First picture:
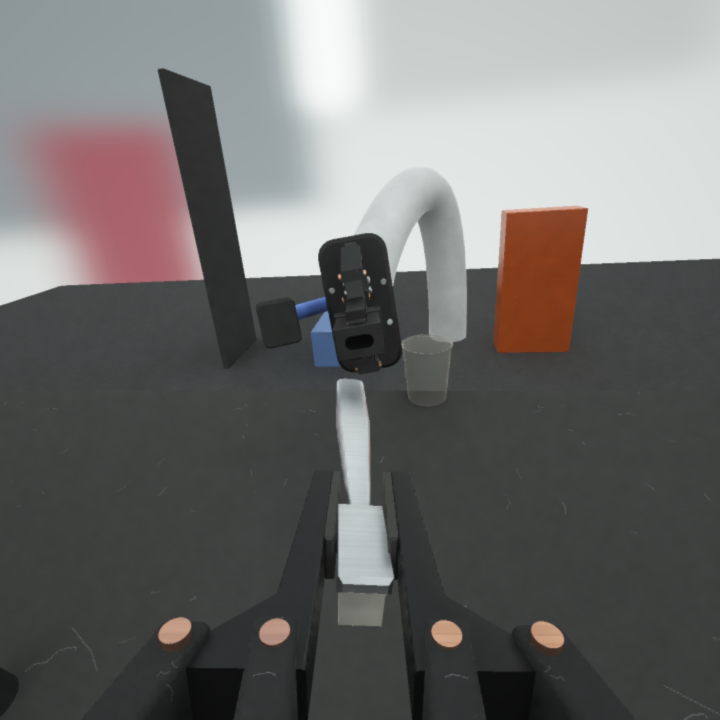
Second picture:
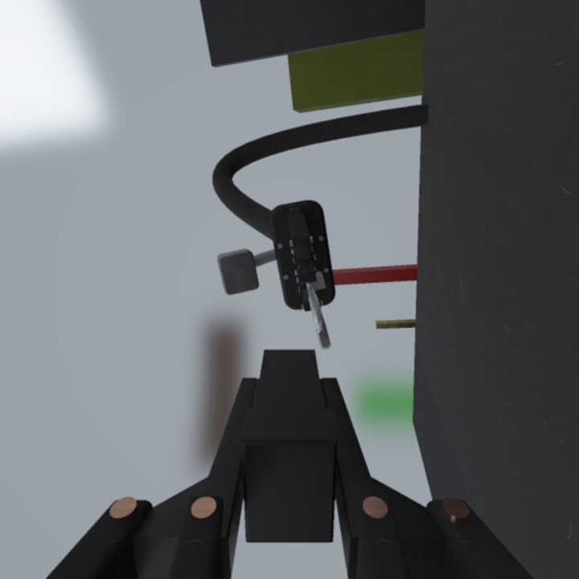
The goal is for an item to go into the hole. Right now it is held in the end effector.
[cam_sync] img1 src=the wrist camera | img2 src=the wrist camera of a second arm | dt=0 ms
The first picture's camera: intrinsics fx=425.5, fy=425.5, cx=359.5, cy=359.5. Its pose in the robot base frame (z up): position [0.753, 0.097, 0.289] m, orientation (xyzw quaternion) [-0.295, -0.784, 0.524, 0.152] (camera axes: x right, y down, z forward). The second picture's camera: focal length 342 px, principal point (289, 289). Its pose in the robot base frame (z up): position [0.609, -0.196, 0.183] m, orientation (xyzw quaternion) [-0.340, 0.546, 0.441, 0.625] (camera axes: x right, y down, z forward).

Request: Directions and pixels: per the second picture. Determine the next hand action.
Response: Swing the item's tail end 3° closer to the camera, pivoting on its leading end. Twist it 15° counterclockwise, as seen from its tail end. Move the item 15.0 mm left and 5.4 mm farther from the camera. Then slide it straight in.
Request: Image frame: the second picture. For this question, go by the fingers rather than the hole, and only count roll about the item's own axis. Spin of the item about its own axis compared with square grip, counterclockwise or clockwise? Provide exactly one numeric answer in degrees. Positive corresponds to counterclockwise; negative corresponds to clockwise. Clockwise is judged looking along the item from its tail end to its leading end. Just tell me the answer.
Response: -5
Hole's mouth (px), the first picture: (359, 342)
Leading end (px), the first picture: (349, 381)
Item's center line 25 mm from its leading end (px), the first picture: (351, 399)
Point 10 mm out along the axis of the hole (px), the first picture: (359, 346)
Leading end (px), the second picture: (323, 339)
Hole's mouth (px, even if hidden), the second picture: (289, 381)
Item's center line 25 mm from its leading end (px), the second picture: (319, 321)
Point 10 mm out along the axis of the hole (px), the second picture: (289, 368)
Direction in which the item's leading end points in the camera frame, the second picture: [0.00, 0.21, -0.98]
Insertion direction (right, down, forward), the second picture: [0.00, 0.27, -0.96]
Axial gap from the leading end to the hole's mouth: 21.5 mm
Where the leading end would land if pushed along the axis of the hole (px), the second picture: (329, 363)
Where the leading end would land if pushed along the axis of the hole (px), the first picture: (350, 369)
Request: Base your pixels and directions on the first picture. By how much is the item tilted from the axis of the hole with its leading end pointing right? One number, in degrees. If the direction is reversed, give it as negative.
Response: -3
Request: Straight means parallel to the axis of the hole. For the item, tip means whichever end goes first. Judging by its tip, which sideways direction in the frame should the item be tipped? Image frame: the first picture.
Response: Right
